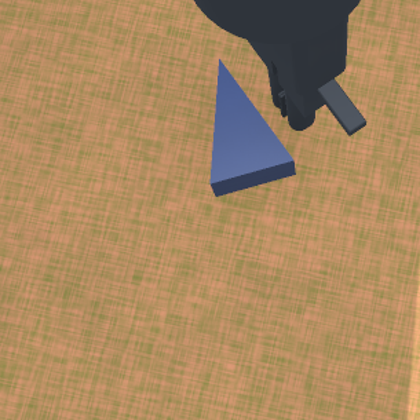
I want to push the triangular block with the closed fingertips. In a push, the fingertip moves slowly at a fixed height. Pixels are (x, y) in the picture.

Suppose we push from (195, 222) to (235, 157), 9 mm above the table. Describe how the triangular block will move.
It slides along with almost no turn.
